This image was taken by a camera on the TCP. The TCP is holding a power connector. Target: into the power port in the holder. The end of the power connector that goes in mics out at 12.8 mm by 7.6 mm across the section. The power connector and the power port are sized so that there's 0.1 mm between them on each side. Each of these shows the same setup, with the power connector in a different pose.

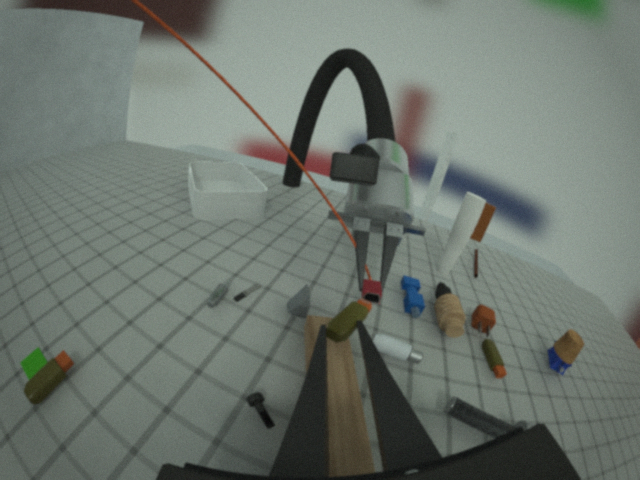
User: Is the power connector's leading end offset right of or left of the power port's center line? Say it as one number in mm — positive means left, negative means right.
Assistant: 5.7

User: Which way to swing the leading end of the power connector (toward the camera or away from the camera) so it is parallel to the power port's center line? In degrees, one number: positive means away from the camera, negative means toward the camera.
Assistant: -6

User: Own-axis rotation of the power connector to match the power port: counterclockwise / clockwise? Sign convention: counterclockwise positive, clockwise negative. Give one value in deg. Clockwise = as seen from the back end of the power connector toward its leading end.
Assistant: 4
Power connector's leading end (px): (365, 303)
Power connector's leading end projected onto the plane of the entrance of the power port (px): (365, 299)
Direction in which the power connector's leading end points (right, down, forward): [0.56, -0.22, 0.80]

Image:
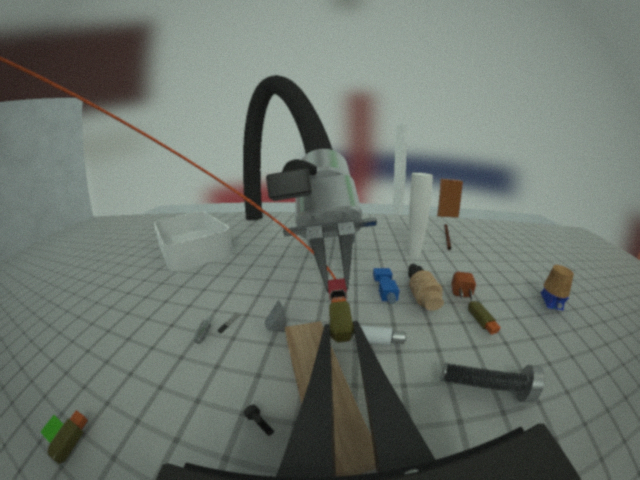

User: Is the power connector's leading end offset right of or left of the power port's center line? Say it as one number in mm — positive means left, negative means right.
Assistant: 0.0

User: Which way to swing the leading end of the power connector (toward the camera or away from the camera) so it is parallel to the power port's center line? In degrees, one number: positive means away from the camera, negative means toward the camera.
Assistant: 0

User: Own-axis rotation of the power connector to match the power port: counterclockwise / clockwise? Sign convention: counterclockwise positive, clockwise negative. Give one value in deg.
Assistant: 0
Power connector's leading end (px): (338, 301)
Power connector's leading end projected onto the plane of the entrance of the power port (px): (337, 294)
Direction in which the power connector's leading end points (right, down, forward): [0.01, -0.25, 0.97]

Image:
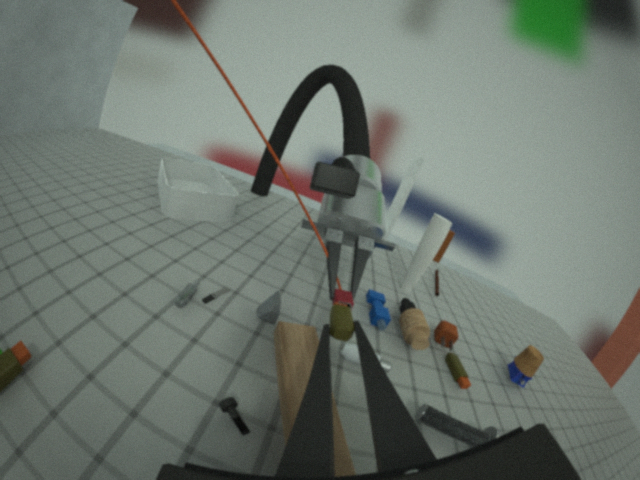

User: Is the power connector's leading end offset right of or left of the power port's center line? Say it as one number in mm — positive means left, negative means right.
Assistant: 2.8

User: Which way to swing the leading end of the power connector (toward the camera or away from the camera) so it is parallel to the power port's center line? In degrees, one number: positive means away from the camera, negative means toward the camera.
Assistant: -8

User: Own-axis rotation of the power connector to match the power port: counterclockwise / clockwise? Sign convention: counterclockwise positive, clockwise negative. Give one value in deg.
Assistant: -1
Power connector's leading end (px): (340, 306)
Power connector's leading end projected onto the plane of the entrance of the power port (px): (339, 306)
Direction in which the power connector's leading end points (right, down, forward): [0.05, -0.11, 0.99]

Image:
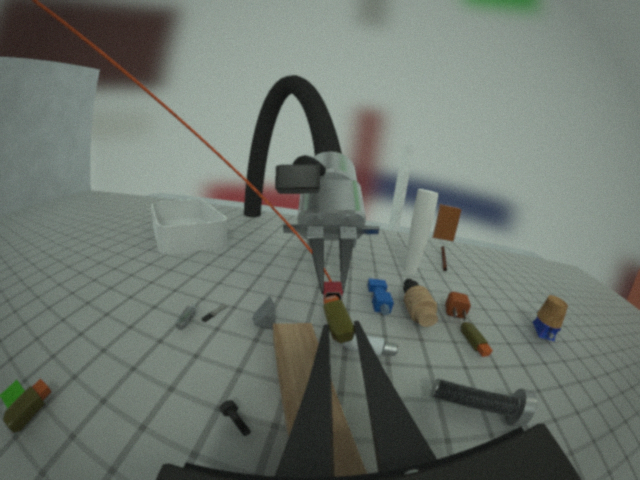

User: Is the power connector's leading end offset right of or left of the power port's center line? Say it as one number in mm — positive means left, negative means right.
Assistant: 2.1

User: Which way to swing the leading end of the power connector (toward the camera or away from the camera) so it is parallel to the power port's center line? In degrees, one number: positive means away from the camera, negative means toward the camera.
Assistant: 5

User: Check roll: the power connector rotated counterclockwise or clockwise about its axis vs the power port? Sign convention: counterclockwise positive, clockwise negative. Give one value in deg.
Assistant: 12
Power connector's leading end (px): (330, 300)
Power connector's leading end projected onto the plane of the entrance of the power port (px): (330, 298)
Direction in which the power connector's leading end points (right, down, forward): [-0.15, -0.28, 0.95]

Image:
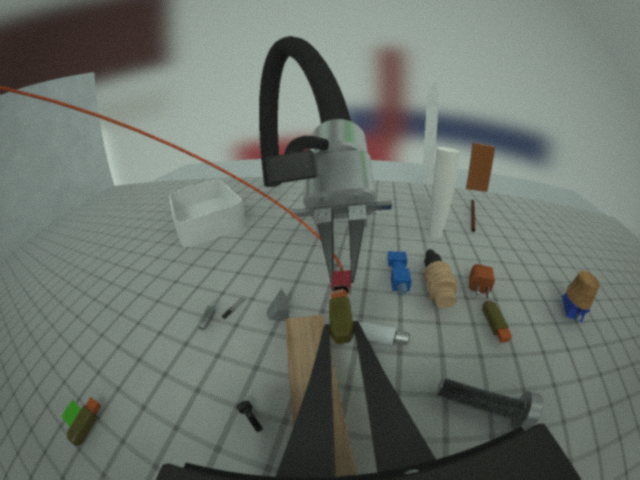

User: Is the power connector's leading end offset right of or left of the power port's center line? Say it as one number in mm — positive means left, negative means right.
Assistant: 1.4

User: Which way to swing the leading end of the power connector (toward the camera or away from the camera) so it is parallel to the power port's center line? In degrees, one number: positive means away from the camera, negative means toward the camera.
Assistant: 1

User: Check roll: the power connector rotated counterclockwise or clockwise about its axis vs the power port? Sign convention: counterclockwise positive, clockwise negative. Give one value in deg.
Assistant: 6
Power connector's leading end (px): (338, 293)
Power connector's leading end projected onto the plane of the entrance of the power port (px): (339, 291)
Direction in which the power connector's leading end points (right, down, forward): [0.01, -0.44, 0.90]
